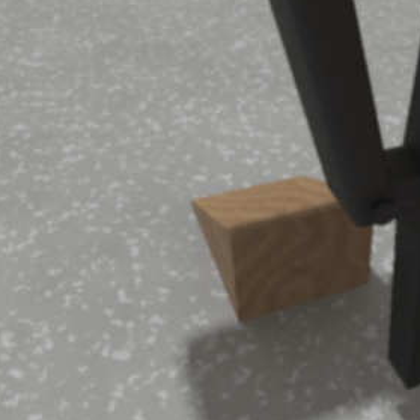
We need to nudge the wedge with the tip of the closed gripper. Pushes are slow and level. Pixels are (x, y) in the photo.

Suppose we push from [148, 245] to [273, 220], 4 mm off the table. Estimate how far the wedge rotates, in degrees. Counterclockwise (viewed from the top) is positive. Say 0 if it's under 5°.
-38

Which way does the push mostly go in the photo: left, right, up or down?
right
